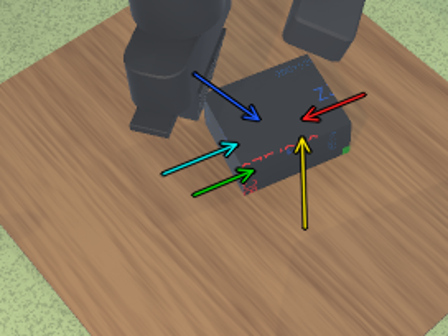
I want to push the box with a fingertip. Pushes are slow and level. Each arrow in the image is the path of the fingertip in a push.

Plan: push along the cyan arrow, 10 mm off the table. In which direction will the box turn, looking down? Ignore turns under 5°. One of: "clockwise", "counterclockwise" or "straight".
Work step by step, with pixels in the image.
The push goes from [163, 174] to [236, 144].
In the image, it goes mostly right.
The center of mass is at [276, 123]. Projected to the push's height, it's at [276, 129].
The push's line passes through the center of mass.
Pushing right, through the center of mass, slides it with almost no turn.
Answer: straight
